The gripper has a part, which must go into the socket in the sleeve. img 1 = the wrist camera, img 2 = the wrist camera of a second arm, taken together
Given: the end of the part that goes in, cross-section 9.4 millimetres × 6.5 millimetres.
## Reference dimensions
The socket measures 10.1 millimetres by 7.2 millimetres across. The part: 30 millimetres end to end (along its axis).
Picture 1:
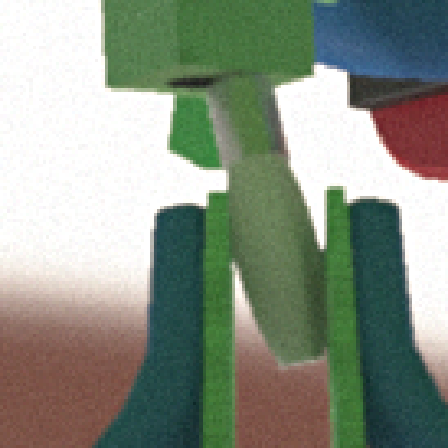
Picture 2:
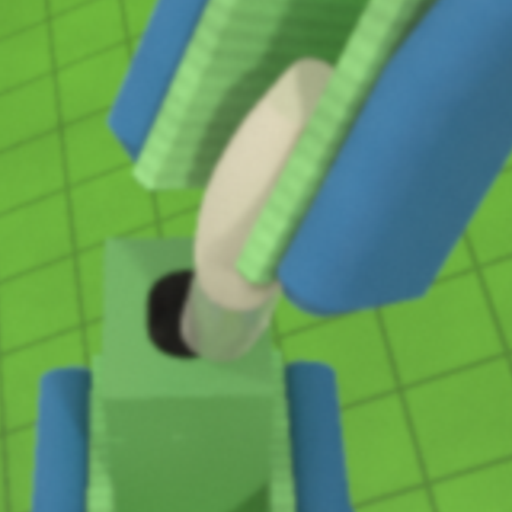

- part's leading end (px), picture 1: [240, 85]
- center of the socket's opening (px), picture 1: [209, 83]
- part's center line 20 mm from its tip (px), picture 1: [281, 267]
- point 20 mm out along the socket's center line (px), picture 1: [218, 268]
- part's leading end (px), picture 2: [226, 320]
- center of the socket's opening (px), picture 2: [186, 313]
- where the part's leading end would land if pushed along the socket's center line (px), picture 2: [226, 325]
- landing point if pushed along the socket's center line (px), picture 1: [240, 78]

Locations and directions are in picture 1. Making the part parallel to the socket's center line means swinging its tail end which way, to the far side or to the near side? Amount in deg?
5° to the far side

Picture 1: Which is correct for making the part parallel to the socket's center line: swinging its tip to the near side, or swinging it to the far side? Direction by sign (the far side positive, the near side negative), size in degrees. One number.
-5

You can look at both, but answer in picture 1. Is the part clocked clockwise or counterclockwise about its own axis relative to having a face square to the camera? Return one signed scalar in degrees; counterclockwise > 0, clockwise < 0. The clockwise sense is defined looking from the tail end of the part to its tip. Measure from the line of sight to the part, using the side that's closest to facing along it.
+17

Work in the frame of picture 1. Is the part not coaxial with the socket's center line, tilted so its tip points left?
yes

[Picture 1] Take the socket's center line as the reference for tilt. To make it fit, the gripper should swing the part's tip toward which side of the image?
Right

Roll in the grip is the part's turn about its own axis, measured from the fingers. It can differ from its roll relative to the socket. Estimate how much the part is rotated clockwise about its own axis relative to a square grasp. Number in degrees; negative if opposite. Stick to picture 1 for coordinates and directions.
-18

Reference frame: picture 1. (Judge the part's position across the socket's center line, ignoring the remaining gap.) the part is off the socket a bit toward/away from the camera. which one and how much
toward, 2 mm

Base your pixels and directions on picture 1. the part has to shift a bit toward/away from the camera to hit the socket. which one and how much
away, 2 mm

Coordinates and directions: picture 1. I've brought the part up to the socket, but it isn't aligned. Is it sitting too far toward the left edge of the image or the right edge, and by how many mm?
The right edge, 3 mm

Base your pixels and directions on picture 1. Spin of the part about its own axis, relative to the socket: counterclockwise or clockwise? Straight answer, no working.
clockwise

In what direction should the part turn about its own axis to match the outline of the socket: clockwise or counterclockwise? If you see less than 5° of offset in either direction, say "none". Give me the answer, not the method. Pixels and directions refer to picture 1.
counterclockwise

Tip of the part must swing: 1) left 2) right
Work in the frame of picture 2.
2

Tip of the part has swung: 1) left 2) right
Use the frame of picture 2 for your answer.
1

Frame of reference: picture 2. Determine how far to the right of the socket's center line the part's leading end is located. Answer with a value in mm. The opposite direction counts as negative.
+4

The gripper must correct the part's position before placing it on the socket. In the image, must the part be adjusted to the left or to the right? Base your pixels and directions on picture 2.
To the left
